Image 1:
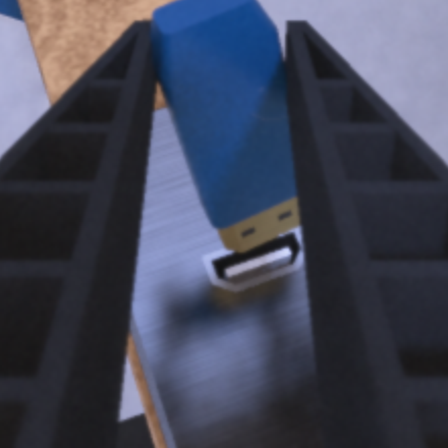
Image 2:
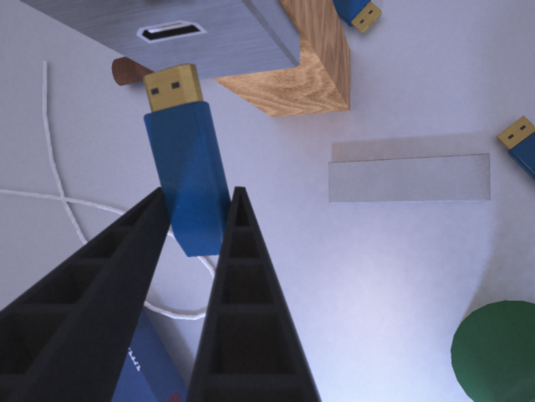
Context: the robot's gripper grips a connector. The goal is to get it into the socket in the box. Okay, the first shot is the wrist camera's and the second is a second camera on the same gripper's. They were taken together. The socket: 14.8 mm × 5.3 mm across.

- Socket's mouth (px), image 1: x=258, y=259
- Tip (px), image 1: x=265, y=229
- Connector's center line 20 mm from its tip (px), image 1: x=242, y=146
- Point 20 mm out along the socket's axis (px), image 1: x=263, y=204
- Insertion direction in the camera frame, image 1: [0.00, 0.60, 0.80]
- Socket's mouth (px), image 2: x=168, y=31
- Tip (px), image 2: x=166, y=70
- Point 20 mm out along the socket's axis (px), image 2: x=168, y=114
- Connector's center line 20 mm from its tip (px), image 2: x=186, y=152
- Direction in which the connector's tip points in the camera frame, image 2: [-0.20, -0.96, -0.18]
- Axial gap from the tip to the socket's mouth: 9 mm
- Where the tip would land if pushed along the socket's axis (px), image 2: x=166, y=33
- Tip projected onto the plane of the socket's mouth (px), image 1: x=263, y=253

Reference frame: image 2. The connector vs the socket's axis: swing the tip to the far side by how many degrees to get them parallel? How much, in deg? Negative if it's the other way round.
8

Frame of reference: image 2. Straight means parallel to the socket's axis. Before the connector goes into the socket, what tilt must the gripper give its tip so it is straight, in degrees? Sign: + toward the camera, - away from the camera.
-8°

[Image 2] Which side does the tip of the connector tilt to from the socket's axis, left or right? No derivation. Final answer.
Left

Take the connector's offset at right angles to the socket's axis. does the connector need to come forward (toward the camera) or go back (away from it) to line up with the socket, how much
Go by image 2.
forward, 1 mm

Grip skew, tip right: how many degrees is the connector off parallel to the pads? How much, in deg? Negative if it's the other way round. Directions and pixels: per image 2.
-12

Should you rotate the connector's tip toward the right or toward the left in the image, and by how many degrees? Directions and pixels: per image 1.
Toward the left, 13°

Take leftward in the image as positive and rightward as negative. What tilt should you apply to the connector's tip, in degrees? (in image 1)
13°
